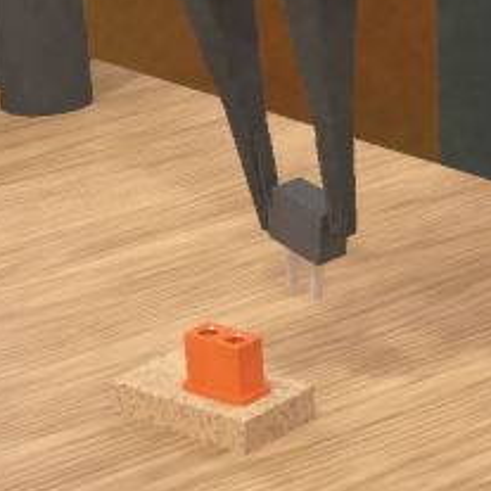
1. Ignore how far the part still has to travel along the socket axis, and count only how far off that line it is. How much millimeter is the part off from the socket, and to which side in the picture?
29 mm to the right
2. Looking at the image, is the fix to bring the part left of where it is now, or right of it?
The fix is to bring it left.
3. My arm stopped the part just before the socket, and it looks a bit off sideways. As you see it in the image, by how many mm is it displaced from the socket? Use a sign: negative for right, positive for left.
-29 mm
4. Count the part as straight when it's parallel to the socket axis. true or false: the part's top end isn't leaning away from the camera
true
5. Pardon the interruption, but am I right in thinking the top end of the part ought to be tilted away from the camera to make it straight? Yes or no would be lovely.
Yes
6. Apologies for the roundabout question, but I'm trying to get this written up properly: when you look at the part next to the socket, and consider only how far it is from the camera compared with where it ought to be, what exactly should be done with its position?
Move it closer to the camera
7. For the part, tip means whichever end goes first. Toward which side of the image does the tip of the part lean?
Left
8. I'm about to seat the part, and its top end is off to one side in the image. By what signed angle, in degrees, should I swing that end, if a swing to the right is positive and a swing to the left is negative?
-6°
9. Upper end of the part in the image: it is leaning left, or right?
right
